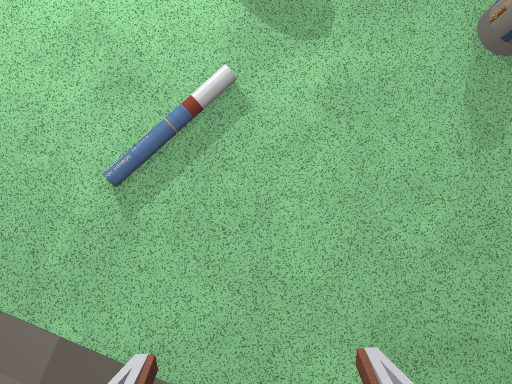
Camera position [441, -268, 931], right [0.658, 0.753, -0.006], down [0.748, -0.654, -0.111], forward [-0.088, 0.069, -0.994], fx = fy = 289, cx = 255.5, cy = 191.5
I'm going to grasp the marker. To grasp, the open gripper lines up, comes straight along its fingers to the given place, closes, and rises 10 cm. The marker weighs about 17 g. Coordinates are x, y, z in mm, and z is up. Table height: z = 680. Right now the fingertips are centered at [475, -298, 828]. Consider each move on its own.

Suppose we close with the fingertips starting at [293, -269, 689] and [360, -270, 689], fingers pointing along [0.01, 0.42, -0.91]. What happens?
It's held firmly, and lifts cleanly.

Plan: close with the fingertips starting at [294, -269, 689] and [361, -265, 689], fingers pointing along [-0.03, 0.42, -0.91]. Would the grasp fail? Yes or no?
No

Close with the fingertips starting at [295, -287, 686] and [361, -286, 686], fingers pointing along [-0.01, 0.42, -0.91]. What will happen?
It's held firmly, and lifts cleanly.

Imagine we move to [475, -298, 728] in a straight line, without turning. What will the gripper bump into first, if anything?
Nothing

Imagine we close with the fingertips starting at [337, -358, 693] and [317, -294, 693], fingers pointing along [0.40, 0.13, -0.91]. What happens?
It slips out as the fingers close.

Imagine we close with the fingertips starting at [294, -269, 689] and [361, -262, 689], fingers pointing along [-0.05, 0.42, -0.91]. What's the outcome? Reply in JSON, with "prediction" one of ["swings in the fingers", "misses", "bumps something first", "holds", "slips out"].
{"prediction": "holds"}
